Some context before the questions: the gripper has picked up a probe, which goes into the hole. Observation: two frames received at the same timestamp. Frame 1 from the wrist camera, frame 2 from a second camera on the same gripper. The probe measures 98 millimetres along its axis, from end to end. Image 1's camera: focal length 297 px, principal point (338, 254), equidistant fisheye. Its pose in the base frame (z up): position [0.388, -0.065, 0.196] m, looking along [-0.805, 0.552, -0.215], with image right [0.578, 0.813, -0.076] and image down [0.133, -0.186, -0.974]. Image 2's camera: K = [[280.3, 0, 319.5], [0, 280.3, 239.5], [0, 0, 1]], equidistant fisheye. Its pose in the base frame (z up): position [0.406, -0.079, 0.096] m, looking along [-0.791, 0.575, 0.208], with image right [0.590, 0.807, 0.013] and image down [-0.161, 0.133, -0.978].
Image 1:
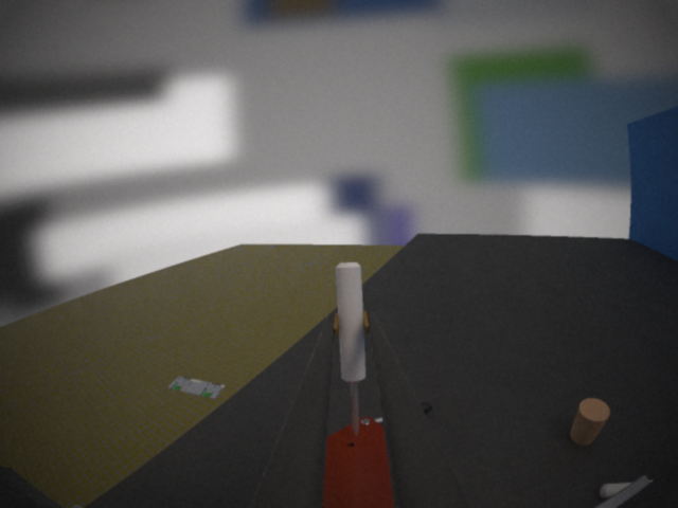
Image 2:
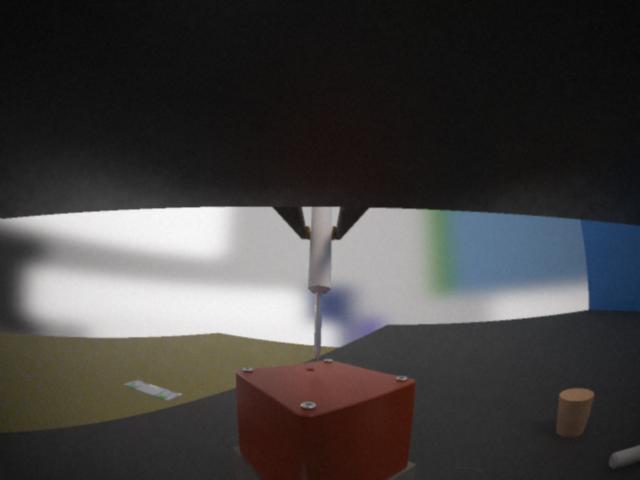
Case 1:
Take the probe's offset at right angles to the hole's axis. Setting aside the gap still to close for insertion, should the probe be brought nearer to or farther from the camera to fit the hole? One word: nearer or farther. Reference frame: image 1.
nearer

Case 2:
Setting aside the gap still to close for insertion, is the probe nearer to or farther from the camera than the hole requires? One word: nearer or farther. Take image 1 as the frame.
farther

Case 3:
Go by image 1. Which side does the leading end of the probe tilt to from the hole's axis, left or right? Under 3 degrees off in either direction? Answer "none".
none

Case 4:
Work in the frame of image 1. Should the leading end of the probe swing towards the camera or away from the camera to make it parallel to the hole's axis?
Away

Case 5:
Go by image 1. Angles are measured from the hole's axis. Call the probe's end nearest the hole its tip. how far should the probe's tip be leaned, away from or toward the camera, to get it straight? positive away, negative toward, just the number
+13°

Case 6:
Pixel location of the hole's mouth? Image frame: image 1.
(350, 444)

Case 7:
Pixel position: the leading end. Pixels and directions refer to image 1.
(356, 436)

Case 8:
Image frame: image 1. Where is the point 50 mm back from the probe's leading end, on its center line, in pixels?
(352, 356)

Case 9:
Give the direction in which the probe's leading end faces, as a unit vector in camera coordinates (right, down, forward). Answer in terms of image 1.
[0.05, 1.00, -0.01]

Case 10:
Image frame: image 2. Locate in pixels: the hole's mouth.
(310, 369)

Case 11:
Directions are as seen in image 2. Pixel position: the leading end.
(317, 360)

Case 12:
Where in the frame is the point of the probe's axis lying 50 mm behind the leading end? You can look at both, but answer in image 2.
(319, 268)

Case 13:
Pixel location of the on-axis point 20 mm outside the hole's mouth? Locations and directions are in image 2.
(310, 330)

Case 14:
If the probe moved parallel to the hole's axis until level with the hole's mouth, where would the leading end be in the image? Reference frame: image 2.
(316, 368)

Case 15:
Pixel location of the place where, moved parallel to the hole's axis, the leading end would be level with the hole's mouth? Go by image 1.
(356, 440)

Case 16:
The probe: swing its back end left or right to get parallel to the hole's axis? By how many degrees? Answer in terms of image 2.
Left, 1 degree

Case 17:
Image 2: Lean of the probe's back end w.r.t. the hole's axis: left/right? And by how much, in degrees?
Right, 1 degree
